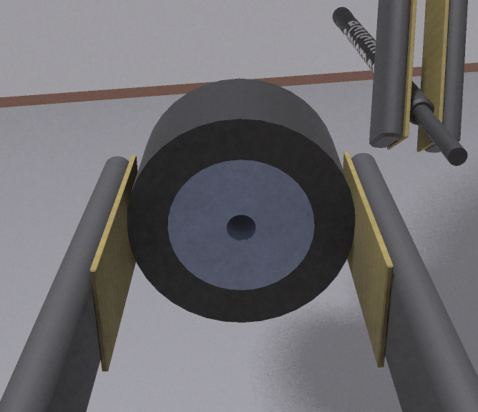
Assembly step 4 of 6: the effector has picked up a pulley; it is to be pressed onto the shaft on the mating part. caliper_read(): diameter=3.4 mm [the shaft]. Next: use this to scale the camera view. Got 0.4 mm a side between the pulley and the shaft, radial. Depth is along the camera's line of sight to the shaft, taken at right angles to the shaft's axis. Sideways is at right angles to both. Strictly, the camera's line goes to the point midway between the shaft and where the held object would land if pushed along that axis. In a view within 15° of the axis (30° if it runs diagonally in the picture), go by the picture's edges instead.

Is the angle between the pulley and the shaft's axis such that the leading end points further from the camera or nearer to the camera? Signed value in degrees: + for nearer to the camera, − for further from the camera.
-1.0
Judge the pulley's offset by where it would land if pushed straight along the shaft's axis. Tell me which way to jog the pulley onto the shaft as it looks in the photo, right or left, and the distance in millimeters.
Right, 35 millimeters
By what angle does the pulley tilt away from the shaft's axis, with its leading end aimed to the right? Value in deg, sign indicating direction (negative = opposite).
1.3
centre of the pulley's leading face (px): (240, 171)
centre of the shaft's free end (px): (457, 156)
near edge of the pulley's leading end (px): (196, 87)
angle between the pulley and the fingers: 0.0°
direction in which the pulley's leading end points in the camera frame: [-0.01, -0.43, 0.90]
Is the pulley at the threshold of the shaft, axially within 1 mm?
yes
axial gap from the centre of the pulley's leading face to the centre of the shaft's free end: 1 mm
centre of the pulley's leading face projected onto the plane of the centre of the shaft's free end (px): (240, 170)
